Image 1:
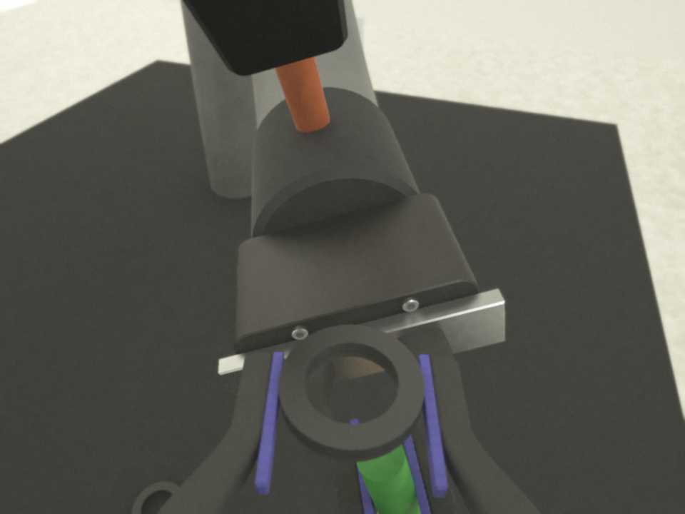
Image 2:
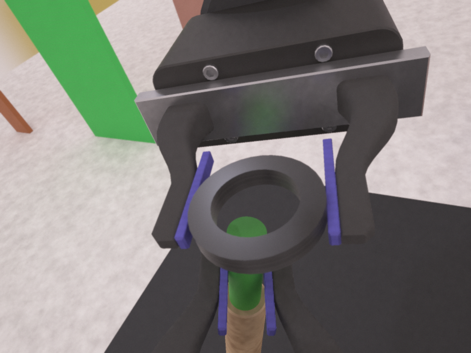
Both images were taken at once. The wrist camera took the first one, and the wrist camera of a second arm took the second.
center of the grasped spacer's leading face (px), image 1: (350, 394)
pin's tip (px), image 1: (380, 457)
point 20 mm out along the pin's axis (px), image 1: (362, 409)
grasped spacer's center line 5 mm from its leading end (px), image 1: (351, 380)
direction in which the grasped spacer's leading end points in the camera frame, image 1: [-0.02, 0.75, 0.66]
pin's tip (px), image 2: (246, 232)
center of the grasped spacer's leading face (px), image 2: (258, 215)
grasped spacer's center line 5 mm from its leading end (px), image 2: (254, 200)
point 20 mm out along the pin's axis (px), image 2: (248, 179)
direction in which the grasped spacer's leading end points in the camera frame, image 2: [0.24, 0.73, 0.64]
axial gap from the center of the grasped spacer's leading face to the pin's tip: 15.7 mm
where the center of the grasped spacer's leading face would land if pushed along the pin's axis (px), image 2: (256, 254)
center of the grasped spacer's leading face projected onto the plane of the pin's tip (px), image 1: (365, 431)
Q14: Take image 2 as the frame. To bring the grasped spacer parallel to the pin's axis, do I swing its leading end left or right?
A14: left
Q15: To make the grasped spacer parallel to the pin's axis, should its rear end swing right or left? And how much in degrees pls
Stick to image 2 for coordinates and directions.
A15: right, 14°
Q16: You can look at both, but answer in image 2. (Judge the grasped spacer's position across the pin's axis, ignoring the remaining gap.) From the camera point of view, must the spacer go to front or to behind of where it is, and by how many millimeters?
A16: To behind, 6.9 mm
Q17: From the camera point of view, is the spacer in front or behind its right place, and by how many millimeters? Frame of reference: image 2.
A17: In front, 6.9 mm
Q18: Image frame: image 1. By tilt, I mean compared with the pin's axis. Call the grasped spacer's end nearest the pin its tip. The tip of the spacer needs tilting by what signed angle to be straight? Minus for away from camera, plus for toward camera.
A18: +4°
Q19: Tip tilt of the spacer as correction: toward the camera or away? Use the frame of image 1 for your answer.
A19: As correction, the tip should be tilted 4° toward the camera.
